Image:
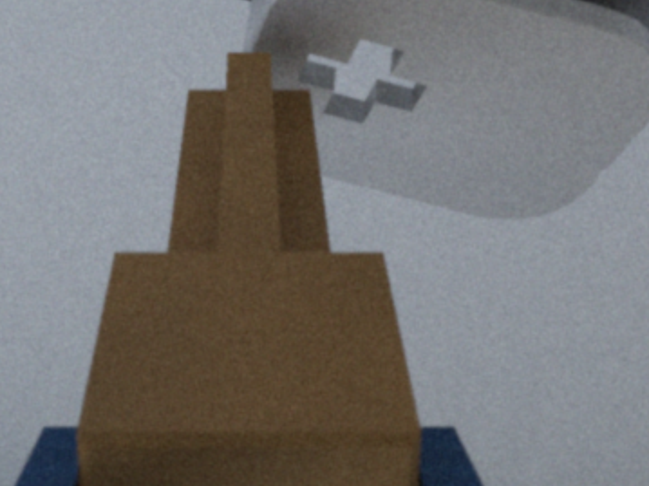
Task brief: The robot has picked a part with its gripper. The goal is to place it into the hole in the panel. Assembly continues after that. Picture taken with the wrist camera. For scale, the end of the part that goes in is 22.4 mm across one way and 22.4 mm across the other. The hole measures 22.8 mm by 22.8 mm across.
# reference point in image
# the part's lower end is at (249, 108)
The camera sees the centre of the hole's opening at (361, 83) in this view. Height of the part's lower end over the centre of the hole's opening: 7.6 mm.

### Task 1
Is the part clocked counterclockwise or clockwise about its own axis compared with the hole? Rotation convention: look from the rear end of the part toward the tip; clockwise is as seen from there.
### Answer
counterclockwise
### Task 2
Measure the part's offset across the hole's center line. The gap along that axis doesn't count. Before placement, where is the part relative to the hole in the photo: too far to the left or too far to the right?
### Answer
It's too far to the left.
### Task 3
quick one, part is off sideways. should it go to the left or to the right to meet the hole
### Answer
to the right
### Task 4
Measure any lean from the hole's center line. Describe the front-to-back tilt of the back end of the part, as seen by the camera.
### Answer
Leaning toward the camera
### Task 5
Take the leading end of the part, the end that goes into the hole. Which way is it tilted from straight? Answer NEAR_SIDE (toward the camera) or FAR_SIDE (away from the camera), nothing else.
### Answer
FAR_SIDE
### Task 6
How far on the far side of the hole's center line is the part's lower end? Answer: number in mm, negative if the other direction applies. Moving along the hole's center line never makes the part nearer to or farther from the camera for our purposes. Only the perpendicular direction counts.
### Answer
2
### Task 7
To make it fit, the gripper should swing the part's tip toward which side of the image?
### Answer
Right
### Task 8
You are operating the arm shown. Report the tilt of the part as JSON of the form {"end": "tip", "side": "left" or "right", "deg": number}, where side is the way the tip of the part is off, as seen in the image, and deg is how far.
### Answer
{"end": "tip", "side": "left", "deg": 6}
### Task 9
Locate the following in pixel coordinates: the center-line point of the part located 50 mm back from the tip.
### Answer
(249, 263)
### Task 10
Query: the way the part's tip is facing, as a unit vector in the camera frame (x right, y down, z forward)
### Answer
[0.00, -0.38, 0.93]
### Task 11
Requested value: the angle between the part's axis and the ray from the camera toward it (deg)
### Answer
26 deg
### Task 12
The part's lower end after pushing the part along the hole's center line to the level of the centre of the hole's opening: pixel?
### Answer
(254, 77)
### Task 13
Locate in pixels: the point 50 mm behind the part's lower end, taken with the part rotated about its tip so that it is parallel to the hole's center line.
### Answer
(205, 361)
